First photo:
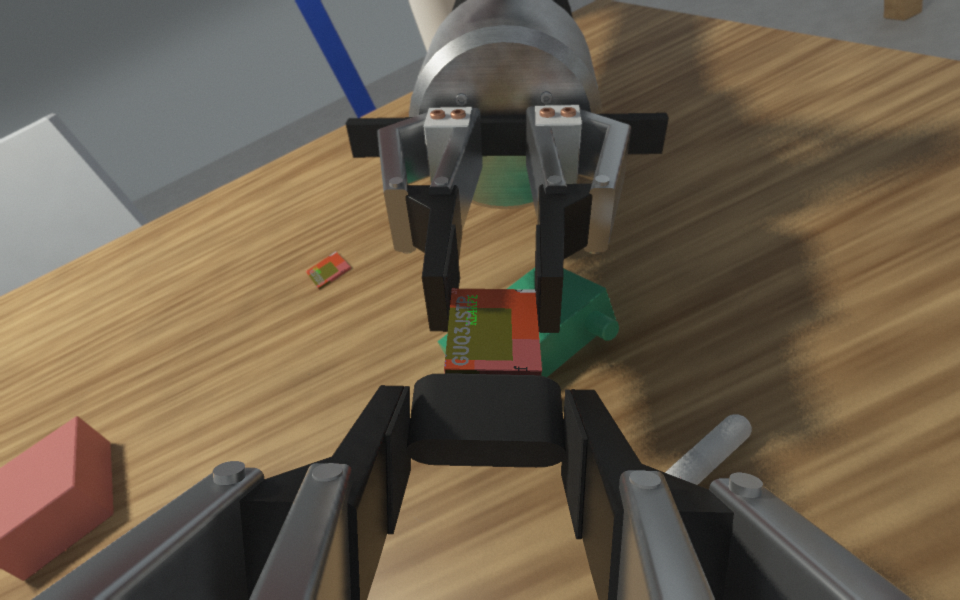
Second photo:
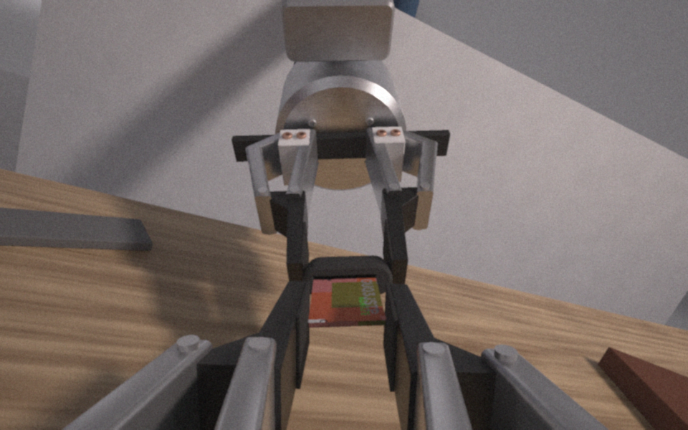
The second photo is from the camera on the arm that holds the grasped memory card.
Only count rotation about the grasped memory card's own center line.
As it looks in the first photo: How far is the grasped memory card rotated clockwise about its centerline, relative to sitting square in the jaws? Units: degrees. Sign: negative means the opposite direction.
3
